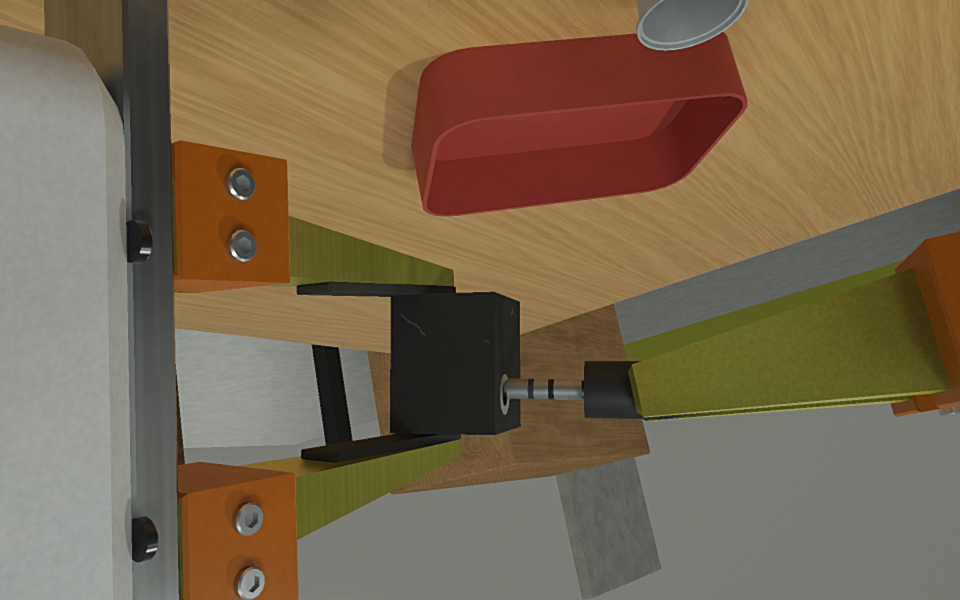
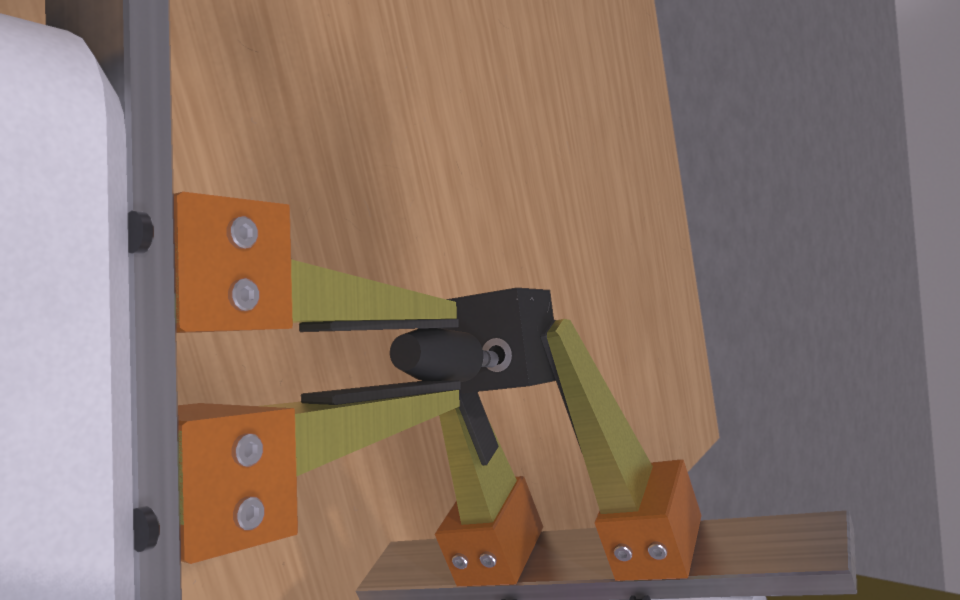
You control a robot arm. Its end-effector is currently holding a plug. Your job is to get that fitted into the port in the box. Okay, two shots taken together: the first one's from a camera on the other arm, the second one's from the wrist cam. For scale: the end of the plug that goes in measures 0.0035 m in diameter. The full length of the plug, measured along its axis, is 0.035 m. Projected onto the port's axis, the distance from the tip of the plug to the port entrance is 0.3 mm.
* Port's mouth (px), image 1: (504, 394)
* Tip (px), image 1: (505, 388)
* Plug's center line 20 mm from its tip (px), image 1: (620, 389)
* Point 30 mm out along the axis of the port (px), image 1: (678, 395)
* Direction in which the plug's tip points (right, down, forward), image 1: [-0.99, 0.01, 0.17]
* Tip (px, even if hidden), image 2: (492, 359)
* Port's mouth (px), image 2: (496, 355)
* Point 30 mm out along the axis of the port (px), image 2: (423, 362)
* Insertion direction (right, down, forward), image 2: [0.45, 0.02, 0.89]
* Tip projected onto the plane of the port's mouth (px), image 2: (492, 359)
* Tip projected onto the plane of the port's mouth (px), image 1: (503, 388)
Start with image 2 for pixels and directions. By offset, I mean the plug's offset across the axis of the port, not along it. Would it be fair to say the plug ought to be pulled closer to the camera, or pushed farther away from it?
pulled
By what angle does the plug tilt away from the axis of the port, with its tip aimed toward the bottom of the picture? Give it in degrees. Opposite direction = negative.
5
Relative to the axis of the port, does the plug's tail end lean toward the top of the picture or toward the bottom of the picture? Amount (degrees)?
Up, 5°
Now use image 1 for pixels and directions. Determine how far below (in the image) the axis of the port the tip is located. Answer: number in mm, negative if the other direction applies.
-1.0
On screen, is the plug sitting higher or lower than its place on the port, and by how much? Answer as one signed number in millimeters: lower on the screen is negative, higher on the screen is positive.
+1.0 mm
